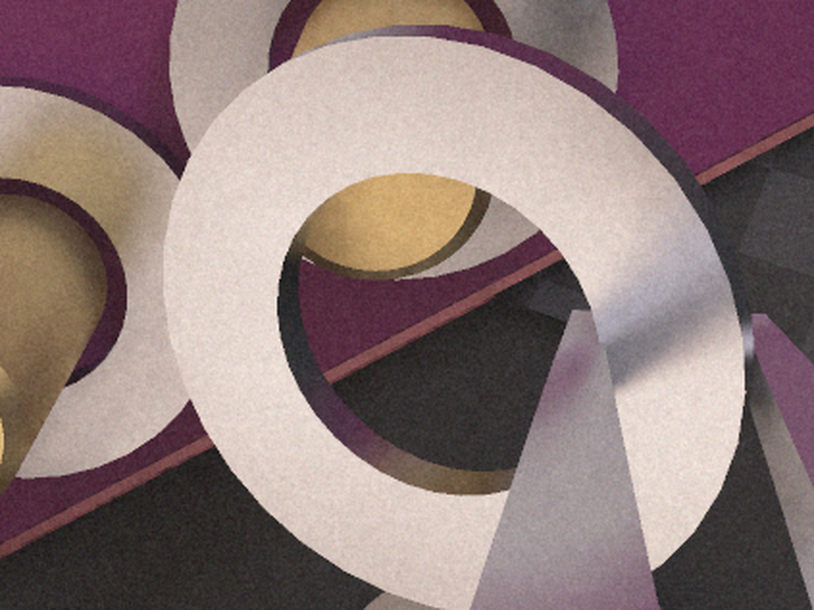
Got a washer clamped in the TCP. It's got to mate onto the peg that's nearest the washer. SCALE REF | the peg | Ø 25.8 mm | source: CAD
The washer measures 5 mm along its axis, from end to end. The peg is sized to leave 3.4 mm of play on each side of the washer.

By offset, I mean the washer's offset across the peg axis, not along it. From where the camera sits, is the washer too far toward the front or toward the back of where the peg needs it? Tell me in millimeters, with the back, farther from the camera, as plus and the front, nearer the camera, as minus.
+7.3 mm
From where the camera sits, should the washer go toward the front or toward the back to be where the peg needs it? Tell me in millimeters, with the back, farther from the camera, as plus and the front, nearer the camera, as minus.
-7.3 mm
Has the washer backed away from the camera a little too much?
Yes
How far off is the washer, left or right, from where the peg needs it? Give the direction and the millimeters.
9.2 mm right
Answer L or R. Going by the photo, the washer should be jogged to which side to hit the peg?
L
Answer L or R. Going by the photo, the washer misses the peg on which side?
R
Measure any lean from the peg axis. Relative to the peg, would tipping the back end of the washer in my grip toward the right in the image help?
Yes
